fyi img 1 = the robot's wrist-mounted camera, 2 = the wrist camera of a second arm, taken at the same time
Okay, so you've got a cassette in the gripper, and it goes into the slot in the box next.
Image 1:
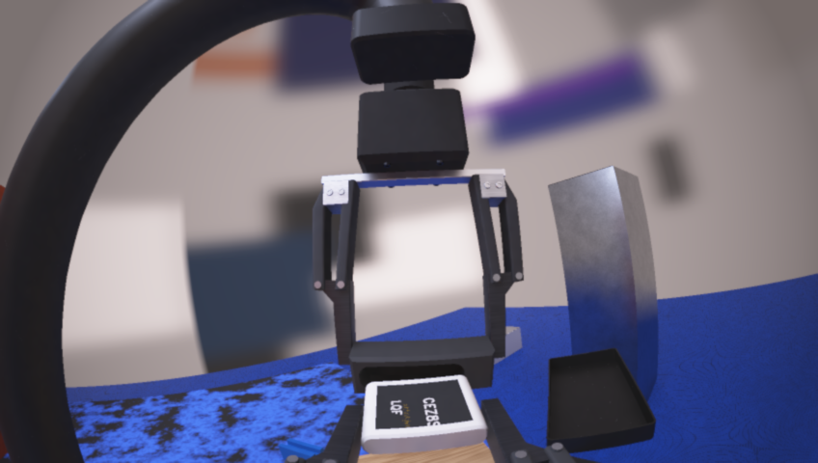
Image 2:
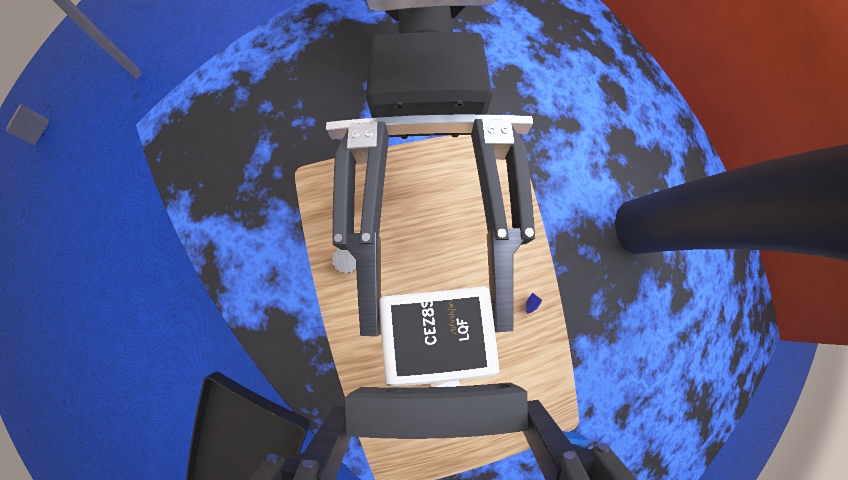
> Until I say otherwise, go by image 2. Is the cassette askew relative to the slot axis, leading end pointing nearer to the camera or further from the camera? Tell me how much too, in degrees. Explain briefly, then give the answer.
If it were straight, the cassette would be seen about 84° from end-on
It's seen about 83° from end-on
Its tail end leans 84 - 83 = 1° nearer to the camera, so its leading end points further from the camera
Final answer: Further, 1 degree

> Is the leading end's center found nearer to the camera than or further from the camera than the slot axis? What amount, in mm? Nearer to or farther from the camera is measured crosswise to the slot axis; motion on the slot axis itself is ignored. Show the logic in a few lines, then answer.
Image 2: leading end at [442, 380], slot at [449, 389]
Image 1: leading end at [417, 387], slot at [411, 377]
Let g be the gap along the axis, d the offset away from image 2's camera, and s the offset to the right in image 2
s ≈ -3.2 mm
In image 2 it looks 4.7 mm out along the axis: 0.99 g + 0.14 d = 4.7
In image 1 it looks 6.1 mm out along the axis: 0.57 g + 0.82 d - 0.01 s = 6.1
Solving: g = 4.1 mm, d = 4.5 mm
Final answer: Further, 4.5 mm

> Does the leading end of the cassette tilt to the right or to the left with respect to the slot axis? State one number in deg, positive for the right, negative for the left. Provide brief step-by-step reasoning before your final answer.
Leading end at [442, 380]
30 mm back along its center line: [437, 324]
If it were straight, that would be at [441, 324]
The difference has a component of 4.0 px to the left
At about 1.9 px/mm, that's 4.0 / 1.9 = 2.1 mm
Its tail end leans asin(2.1 / 30) = 4° that way, so its leading end points to the right
Final answer: +4

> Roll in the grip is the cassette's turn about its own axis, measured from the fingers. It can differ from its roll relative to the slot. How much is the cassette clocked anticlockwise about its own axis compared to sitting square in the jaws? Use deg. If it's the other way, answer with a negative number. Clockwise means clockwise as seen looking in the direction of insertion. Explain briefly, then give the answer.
Across its leading end, its midline runs from [388, 385] to [496, 373]
Square in the fingers, that would run from [388, 385] to [496, 373]
So it's rolled about 0°
Final answer: 0

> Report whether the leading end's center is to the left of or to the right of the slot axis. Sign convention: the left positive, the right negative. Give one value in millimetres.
+3.2

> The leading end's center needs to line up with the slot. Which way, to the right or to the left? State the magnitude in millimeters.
Right, 3.2 mm

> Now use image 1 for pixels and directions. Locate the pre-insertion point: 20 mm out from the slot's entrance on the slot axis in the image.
[411, 398]

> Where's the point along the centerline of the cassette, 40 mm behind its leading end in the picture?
[424, 433]

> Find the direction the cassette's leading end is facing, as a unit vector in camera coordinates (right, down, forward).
[-0.07, -0.12, 0.99]

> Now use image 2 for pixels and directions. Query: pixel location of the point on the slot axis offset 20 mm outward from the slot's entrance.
[448, 351]

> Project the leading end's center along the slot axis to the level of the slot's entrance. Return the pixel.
[443, 388]

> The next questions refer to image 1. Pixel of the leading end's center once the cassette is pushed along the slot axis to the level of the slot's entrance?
[417, 383]
